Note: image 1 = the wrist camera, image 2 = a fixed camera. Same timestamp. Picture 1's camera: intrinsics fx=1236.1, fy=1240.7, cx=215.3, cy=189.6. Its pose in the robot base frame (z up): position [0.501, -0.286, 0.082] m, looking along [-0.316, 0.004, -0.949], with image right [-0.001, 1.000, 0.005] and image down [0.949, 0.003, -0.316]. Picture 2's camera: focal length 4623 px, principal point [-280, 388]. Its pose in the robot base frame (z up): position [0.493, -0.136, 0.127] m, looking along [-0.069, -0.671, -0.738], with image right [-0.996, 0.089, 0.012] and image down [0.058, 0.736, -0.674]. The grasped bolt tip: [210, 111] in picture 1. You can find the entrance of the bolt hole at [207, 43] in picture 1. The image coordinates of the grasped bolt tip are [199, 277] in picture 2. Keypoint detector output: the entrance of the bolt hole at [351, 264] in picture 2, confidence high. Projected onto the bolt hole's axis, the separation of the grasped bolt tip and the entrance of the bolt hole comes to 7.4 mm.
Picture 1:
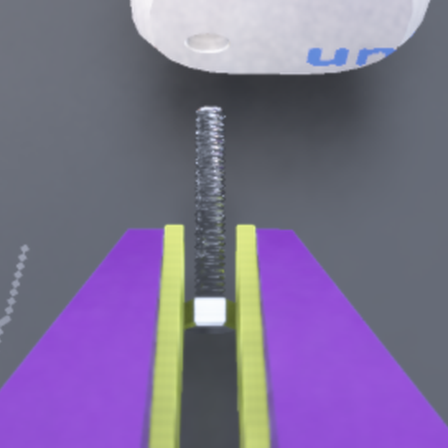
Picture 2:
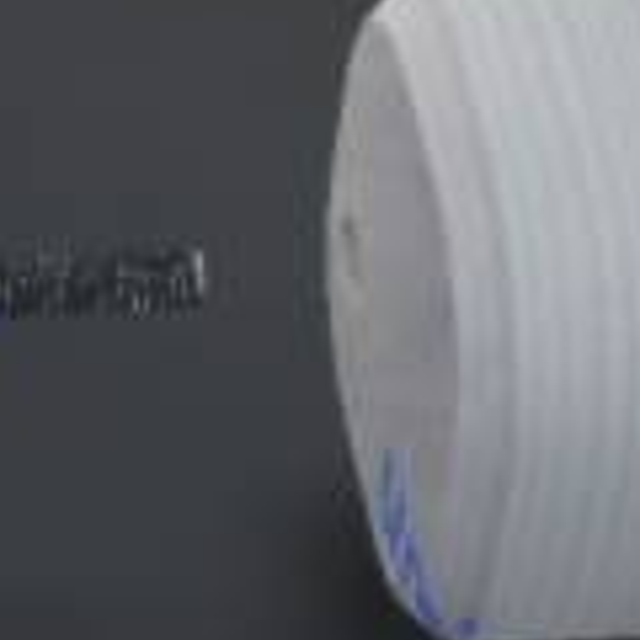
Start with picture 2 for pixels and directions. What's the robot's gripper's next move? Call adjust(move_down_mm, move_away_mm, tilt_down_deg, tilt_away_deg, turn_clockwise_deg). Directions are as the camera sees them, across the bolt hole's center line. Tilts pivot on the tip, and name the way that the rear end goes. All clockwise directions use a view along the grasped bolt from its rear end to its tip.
adjust(-0.2, 0.2, 0, 0, 0)
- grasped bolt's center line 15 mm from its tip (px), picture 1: [210, 257]
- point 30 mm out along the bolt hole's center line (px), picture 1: [206, 336]
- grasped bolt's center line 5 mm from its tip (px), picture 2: [95, 283]
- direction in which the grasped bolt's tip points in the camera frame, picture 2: [1.00, -0.06, 0.06]
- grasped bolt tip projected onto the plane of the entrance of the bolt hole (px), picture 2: [352, 268]
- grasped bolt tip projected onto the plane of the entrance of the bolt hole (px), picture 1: [210, 43]
